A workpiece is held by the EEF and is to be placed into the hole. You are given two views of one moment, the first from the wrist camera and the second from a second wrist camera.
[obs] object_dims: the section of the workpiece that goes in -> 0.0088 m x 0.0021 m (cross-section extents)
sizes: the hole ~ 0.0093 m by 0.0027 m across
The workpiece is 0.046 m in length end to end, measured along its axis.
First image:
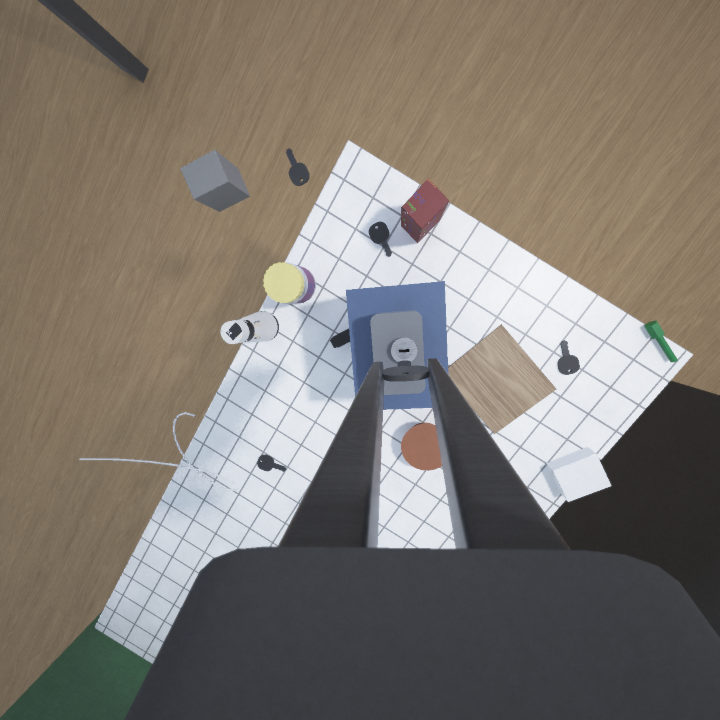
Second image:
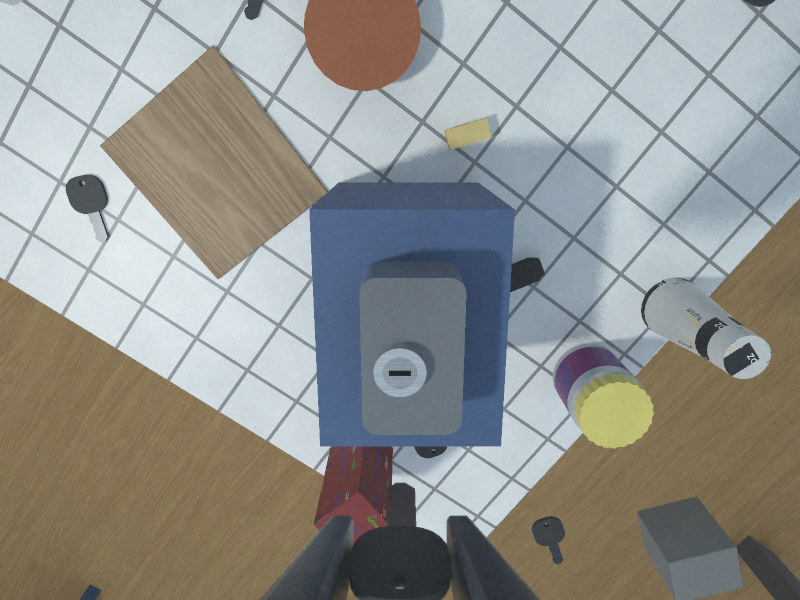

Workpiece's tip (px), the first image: (404, 362)
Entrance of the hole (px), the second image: (399, 373)
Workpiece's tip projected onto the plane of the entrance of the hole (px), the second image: (400, 381)
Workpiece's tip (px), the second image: (400, 485)
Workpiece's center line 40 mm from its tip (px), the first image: (405, 375)
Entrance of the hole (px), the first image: (404, 350)

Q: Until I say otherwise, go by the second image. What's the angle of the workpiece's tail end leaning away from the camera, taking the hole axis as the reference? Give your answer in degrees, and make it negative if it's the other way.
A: 0
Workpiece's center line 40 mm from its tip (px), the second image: (399, 586)
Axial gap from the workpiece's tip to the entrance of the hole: 74.2 mm

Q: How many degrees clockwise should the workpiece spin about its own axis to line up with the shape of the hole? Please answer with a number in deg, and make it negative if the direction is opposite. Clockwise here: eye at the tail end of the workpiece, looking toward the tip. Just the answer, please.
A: 0
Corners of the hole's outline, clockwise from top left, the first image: (398, 349), (409, 349), (409, 352), (398, 352)
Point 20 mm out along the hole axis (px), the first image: (404, 354)
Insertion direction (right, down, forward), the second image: [0.00, -0.29, 0.96]
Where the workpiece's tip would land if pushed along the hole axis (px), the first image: (403, 346)
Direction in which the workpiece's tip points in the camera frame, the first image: [0.11, -0.18, 0.98]

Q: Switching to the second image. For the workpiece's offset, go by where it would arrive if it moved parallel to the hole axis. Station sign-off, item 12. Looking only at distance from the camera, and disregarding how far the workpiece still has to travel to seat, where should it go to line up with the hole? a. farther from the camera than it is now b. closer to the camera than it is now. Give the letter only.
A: b

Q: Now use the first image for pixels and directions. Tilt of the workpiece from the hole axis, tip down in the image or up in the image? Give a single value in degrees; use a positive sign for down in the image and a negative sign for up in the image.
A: 0
